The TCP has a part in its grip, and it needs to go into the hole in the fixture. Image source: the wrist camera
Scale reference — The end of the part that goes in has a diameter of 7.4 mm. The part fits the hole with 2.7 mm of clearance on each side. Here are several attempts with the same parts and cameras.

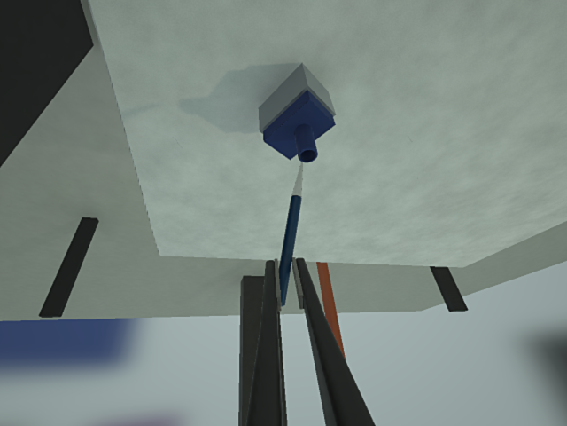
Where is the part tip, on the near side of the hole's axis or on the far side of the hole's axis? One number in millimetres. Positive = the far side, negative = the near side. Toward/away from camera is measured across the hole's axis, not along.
-6.6

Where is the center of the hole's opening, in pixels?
(307, 155)

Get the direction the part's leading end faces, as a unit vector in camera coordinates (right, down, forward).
[0.17, -0.96, 0.23]

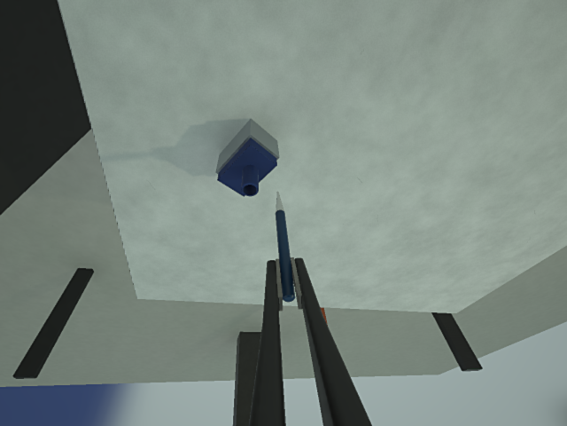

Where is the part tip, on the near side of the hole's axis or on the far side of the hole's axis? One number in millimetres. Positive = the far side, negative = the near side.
-2.7

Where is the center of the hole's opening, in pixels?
(249, 190)

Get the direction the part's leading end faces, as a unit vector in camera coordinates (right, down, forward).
[-0.08, -0.69, 0.72]

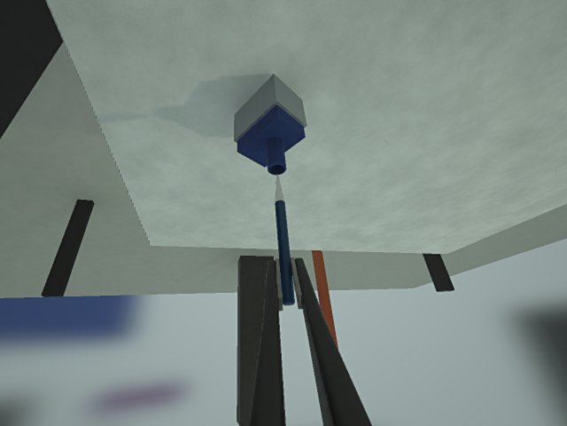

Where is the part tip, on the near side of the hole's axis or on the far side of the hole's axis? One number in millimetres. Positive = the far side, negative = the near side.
0.0

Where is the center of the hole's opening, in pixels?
(276, 169)

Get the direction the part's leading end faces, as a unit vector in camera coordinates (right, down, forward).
[-0.08, -0.87, 0.48]

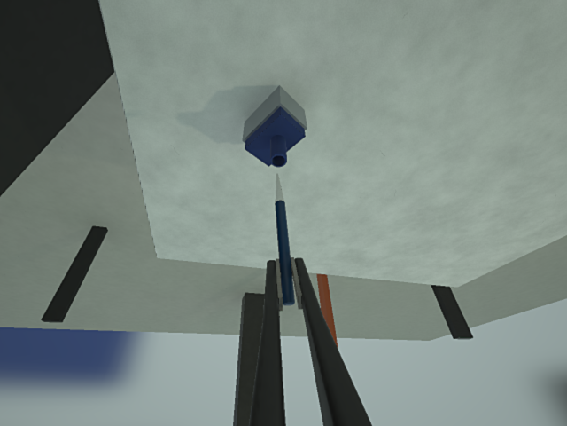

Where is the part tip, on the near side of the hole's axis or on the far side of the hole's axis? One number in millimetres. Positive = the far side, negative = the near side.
-10.1

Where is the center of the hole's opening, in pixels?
(278, 160)

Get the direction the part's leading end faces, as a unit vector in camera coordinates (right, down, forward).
[-0.08, -0.87, 0.48]

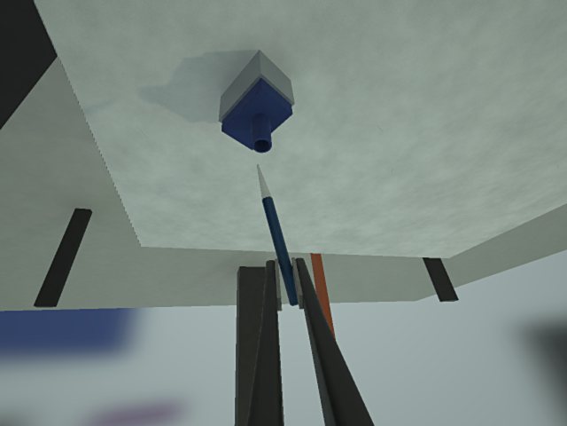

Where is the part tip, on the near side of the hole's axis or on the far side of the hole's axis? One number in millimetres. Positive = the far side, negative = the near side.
1.5

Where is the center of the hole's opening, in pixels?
(261, 145)

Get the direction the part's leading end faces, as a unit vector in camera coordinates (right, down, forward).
[-0.27, -0.93, 0.24]

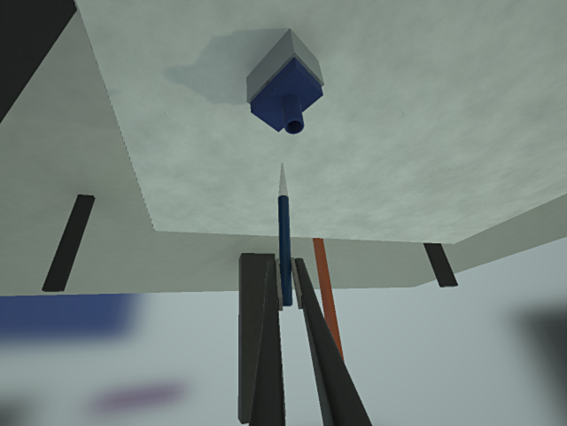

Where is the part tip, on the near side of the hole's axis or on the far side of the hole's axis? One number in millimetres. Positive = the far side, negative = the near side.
8.0

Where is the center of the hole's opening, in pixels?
(294, 126)

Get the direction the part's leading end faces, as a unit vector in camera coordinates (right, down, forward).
[-0.03, -0.96, 0.29]
